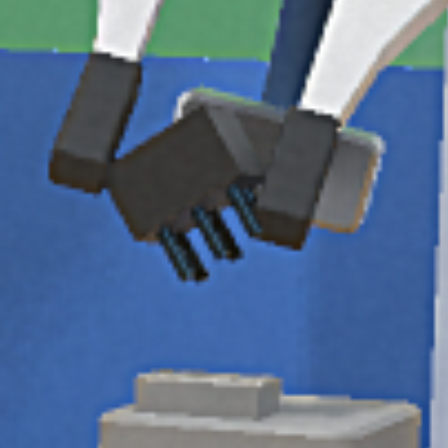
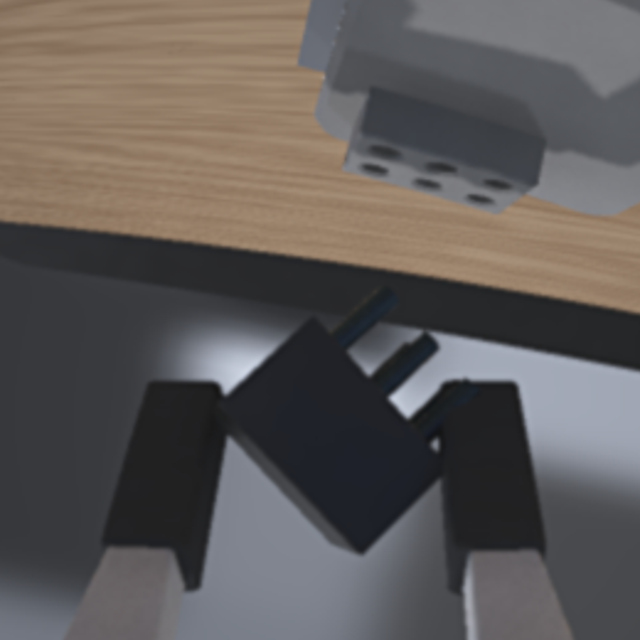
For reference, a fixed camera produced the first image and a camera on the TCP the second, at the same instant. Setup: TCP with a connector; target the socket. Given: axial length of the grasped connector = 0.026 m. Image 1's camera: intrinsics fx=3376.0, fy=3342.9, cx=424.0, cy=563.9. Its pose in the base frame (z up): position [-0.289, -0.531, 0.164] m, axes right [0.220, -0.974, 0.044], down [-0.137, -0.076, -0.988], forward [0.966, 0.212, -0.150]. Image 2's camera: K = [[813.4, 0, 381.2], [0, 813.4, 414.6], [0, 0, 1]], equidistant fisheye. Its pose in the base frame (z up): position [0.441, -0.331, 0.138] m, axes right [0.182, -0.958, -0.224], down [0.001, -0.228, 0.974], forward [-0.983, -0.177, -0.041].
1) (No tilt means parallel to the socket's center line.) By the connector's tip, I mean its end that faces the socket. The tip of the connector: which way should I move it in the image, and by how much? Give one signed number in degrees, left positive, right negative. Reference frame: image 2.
31.7°
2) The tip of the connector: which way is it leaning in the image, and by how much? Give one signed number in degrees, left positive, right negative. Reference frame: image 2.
-31.7°
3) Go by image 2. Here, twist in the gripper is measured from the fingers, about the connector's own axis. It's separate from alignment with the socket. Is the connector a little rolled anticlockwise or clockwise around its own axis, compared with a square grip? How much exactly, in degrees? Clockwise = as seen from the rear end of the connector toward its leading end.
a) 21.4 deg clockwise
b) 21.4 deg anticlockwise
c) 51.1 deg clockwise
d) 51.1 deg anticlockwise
a
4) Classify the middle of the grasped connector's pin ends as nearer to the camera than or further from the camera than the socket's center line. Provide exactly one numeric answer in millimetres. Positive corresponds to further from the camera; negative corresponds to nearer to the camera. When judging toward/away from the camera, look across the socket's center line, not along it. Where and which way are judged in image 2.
+1
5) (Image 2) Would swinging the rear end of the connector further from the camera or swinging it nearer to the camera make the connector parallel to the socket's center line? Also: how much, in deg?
Further, 14.7 deg
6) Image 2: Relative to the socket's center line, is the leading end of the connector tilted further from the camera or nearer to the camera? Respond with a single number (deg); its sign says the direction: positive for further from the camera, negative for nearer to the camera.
+14.7
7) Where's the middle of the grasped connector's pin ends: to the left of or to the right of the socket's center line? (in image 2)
Right
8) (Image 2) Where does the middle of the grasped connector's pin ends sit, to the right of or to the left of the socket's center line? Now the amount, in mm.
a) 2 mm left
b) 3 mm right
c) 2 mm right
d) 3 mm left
b
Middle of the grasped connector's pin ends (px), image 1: (230, 257)
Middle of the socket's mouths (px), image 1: (208, 376)
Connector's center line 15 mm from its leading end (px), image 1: (192, 191)
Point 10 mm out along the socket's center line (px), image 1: (210, 325)
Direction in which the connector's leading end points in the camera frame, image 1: [0.48, 0.87, -0.10]
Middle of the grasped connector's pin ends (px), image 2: (421, 345)
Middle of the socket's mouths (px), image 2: (434, 177)
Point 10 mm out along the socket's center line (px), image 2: (419, 245)
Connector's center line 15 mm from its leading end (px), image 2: (342, 421)
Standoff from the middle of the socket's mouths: 23 mm
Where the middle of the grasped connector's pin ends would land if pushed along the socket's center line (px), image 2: (457, 185)
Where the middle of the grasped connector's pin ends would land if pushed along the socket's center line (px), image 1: (225, 377)
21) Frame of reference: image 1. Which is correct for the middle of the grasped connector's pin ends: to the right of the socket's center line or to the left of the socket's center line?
Right
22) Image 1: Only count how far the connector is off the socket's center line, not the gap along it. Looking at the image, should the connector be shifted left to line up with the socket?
Yes
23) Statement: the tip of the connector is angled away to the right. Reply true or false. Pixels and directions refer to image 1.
true
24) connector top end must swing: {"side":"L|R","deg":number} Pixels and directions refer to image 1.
{"side":"R","deg":30.3}
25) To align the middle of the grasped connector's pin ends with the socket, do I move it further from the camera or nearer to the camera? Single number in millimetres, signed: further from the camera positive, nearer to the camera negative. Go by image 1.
+1
